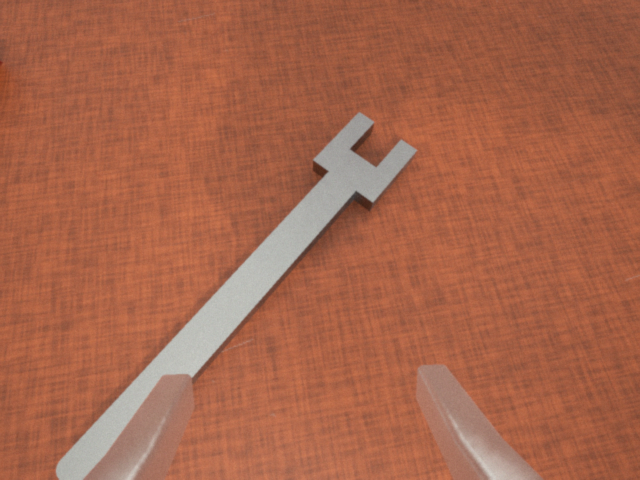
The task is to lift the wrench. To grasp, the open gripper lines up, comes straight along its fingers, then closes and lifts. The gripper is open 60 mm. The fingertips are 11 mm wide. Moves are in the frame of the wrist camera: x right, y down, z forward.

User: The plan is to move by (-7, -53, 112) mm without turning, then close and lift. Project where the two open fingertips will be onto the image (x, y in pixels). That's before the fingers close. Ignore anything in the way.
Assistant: (246, 217) and (353, 215)

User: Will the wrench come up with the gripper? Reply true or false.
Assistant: false

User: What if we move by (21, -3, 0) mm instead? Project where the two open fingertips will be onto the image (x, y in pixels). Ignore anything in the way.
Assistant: (274, 380) and (495, 371)

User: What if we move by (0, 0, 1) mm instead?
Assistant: (194, 391) and (415, 382)

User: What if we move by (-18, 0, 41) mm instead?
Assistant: (180, 348) and (341, 342)
